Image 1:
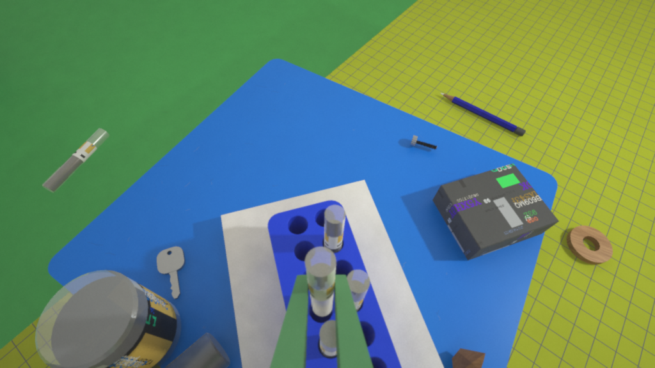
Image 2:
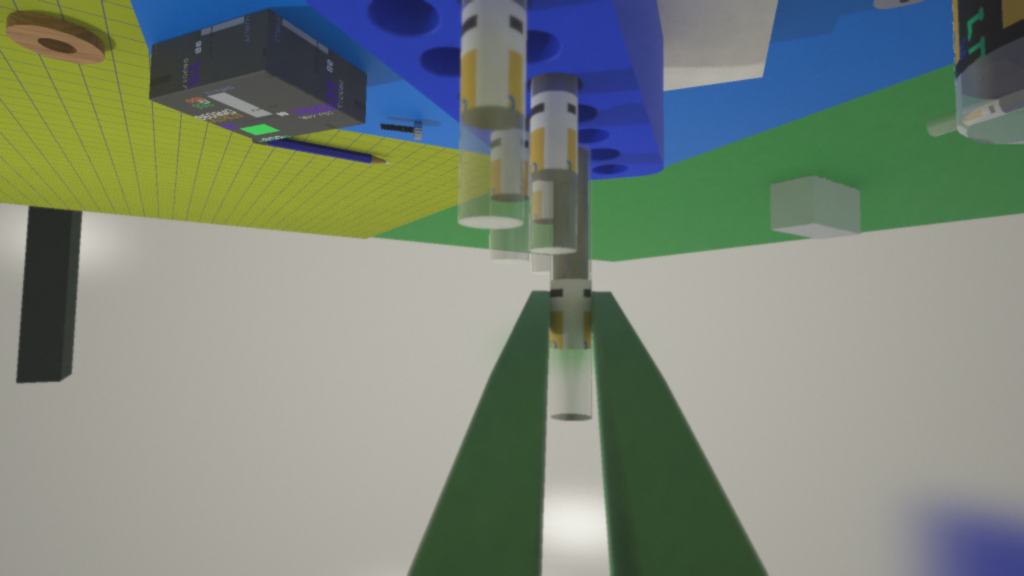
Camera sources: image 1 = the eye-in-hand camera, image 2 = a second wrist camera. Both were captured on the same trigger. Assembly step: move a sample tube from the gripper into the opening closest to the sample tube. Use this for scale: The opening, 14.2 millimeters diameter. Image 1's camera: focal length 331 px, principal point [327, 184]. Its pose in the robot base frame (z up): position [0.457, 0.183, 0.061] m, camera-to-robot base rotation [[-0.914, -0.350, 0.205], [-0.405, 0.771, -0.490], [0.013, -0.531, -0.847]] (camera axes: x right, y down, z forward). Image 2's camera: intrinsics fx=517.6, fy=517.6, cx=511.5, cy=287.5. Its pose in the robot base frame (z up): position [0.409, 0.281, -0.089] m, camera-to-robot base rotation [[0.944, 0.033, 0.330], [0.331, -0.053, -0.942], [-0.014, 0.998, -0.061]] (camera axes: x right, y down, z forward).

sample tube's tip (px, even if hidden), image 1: [322, 305]
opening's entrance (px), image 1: [321, 310]
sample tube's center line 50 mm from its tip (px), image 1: [321, 281]
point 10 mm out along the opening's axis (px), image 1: [321, 306]
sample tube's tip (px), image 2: [570, 148]
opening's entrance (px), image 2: [573, 114]
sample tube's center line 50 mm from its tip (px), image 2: [570, 318]
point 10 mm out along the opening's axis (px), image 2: [573, 147]
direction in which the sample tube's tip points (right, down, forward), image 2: [0.00, -1.00, 0.06]
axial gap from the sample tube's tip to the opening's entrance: 10.0 mm
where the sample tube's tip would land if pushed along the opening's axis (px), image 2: [570, 115]
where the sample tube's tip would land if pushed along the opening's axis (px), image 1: [322, 309]
